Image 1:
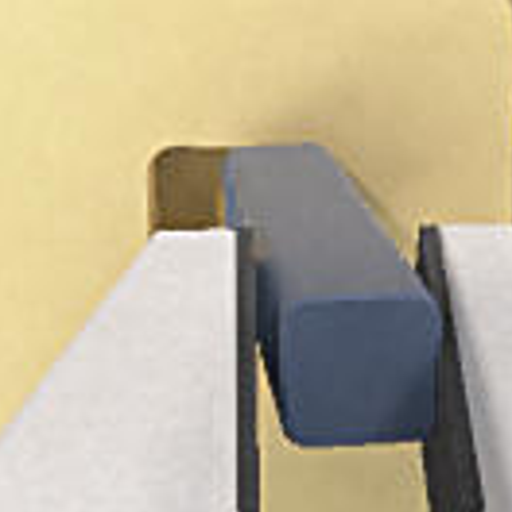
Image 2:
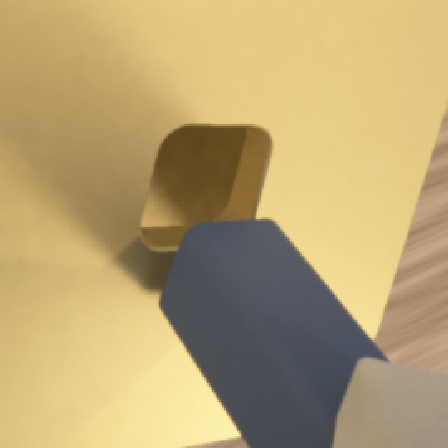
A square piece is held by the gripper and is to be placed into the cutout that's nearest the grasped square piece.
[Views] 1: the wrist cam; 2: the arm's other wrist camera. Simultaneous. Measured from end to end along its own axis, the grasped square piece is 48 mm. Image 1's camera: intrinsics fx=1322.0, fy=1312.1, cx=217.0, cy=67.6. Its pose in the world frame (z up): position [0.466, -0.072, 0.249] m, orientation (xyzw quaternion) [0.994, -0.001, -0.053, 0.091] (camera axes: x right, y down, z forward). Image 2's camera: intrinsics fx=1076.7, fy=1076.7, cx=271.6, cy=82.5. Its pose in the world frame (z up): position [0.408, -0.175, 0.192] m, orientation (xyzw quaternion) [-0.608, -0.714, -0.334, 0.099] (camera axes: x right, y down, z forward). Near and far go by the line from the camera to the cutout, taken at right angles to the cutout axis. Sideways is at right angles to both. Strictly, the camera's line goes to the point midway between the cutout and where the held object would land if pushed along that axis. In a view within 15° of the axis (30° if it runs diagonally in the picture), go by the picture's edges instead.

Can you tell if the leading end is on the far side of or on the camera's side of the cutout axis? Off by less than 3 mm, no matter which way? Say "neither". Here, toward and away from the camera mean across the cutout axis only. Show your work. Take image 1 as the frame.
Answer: Image 1: leading end at (278, 196), cutout at (210, 207)
Image 2: leading end at (217, 263), cutout at (208, 187)
Let g be the gap along the axis, d the offset away from image 1's camera, and s the offset to the right in image 1
s ≈ 6.8 mm
In image 1 it looks -3.8 mm out along the axis: 0.3 g + 0.95 d - 0.07 s = -3.8
In image 2 it looks 5.8 mm out along the axis: 0.66 g - 0.72 d + 0.22 s = 5.8
Solving: g = 2.0 mm, d = -4.1 mm
Answer: camera's side

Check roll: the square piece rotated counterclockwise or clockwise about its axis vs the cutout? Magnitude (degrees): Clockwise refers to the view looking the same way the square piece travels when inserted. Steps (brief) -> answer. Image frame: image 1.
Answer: Across its leading end, its midline runs from (223, 199) to (332, 194)
Matched to the cutout, that would run from (223, 198) to (332, 194)
So it's rolled about 1° counterclockwise
Answer: 1 degree counterclockwise

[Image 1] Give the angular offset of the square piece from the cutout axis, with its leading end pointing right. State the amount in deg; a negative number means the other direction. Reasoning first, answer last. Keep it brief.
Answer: Leading end at (278, 196)
30 mm back along its center line: (322, 289)
If it were straight, that would be at (257, 292)
The difference has a component of 61.1 px right
At about 11.66 px/mm, that's 61.1 / 11.66 = 5.2 mm
Its rear end leans asin(5.2 / 30) = 10° that way, so its leading end points left
Answer: -10

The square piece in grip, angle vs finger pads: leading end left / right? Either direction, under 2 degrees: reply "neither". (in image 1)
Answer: left

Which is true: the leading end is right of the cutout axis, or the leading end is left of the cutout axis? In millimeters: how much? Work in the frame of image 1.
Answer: 6.8 mm right

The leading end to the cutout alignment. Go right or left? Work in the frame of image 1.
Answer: left

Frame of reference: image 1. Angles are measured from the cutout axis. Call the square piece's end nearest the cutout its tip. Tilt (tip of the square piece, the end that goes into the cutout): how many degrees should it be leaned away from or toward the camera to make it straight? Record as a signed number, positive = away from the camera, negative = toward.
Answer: -4°

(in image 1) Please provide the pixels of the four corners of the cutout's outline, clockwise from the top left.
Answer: (148, 147), (270, 149), (271, 266), (150, 263)

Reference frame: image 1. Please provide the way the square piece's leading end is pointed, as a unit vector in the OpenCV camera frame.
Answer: [-0.08, -0.17, 0.98]

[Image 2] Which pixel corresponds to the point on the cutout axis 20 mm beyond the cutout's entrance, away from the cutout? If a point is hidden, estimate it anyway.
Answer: (321, 284)

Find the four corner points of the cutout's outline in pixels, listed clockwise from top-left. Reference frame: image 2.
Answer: (165, 126), (276, 127), (246, 243), (136, 250)

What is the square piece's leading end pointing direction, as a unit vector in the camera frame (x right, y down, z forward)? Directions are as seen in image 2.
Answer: [-0.50, -0.52, 0.69]

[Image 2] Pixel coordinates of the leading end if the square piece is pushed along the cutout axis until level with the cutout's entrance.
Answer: (207, 253)

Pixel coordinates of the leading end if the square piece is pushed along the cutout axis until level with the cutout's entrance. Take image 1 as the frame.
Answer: (279, 191)

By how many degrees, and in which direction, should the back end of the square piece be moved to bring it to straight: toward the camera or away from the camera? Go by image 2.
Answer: 7°, toward the camera

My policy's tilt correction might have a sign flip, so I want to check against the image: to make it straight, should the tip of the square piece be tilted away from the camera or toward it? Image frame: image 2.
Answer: The tip should be tilted away from the camera.

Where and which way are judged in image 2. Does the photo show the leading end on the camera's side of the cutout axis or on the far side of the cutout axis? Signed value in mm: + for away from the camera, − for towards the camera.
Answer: 6.1
